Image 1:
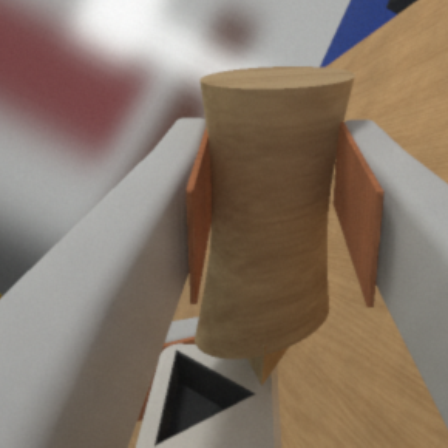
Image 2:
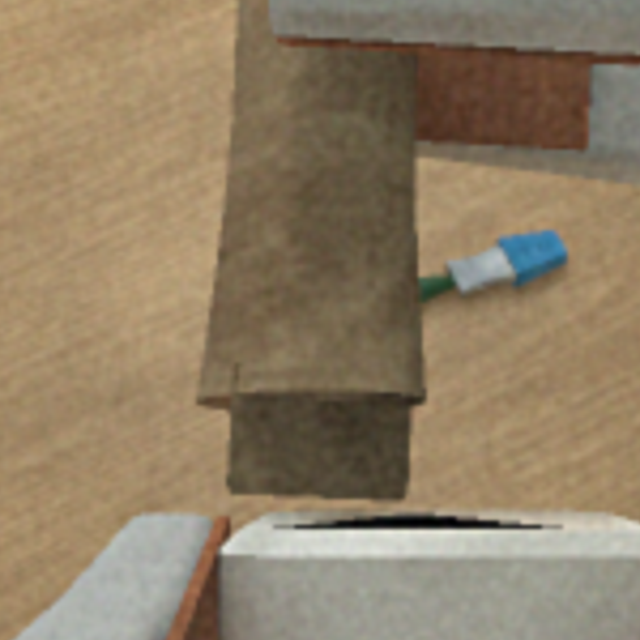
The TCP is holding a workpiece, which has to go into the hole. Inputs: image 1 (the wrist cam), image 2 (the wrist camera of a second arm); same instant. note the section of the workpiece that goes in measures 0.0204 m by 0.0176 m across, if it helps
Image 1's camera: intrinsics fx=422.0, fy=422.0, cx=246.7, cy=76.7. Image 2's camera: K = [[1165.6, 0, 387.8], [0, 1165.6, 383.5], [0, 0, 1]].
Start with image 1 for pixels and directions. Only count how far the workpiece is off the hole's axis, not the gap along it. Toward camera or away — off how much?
11.2 mm away from the camera.
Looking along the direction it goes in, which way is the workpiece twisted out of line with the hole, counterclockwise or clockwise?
It's twisted 26.6° counterclockwise out of line.
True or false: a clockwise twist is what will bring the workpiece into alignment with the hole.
True
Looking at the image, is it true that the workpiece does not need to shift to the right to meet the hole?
Yes
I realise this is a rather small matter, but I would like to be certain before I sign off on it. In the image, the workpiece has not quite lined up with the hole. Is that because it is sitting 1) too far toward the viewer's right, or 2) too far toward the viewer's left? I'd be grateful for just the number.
1
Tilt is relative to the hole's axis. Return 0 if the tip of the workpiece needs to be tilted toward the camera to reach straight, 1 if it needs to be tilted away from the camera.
0
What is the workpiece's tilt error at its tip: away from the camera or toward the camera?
The tip is off by 2.8° away from the camera.
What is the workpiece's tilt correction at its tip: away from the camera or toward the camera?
The tip needs 2.8° toward the camera.
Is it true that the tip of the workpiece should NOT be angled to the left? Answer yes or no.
yes
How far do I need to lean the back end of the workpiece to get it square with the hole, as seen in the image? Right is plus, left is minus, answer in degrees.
-2.4°
